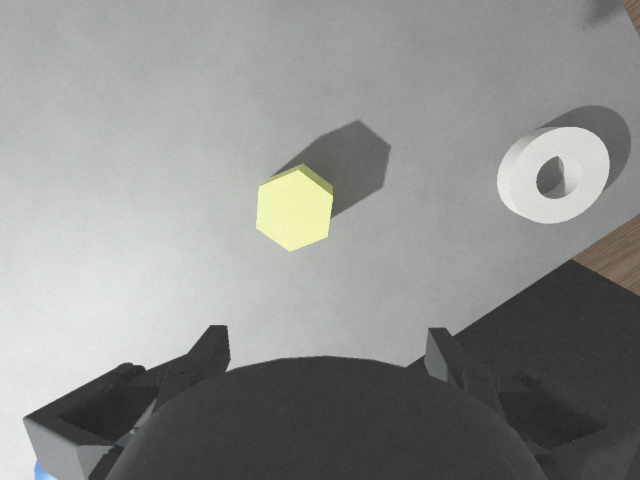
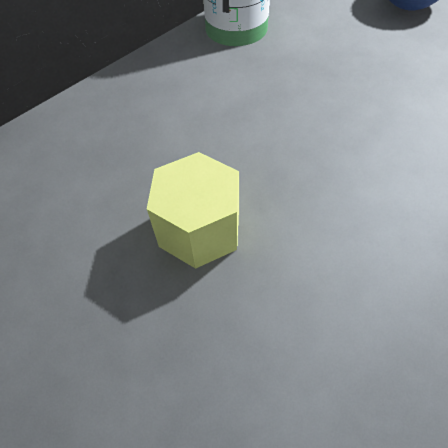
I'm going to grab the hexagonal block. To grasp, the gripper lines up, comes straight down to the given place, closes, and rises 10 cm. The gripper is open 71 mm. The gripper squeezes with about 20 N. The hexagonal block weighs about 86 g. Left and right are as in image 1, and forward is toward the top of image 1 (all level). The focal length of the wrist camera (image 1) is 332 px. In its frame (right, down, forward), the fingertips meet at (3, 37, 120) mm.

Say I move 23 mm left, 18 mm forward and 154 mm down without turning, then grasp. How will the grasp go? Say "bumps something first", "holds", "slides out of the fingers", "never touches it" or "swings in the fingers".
holds

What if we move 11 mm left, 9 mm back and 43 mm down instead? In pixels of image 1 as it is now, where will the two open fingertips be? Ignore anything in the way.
(232, 304) and (376, 305)
